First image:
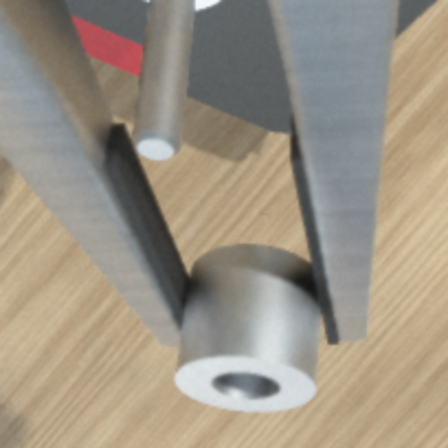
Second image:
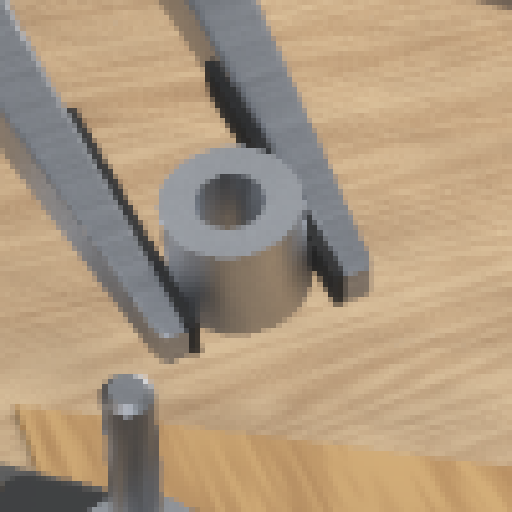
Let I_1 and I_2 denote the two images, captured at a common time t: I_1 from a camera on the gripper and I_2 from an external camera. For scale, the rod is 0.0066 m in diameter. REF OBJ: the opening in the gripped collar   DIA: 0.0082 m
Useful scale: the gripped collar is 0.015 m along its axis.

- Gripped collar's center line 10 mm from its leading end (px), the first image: [249, 349]
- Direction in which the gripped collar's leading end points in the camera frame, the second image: [0.22, 0.65, 0.73]

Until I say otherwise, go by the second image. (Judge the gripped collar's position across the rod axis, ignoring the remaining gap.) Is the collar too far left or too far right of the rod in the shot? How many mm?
Right, 14.2 mm

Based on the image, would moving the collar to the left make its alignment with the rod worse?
No
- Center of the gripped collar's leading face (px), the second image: [240, 280]
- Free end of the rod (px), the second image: [127, 389]
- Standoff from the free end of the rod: 0.0180 m
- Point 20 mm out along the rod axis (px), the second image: [118, 288]
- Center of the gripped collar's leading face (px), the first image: [257, 277]
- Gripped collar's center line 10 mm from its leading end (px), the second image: [233, 227]
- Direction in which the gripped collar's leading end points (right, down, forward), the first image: [0.04, -0.87, 0.49]
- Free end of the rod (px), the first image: [155, 149]

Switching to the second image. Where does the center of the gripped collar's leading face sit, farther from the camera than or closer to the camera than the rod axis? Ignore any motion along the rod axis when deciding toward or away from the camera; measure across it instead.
Farther
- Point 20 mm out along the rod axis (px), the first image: [140, 283]
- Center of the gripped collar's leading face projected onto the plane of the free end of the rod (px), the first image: [263, 159]
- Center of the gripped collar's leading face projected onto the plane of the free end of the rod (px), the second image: [245, 372]

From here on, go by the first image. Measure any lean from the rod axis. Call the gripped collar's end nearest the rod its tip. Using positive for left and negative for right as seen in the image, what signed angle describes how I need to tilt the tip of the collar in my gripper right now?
2.8°

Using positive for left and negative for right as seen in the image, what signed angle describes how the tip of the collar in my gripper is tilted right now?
-2.8°
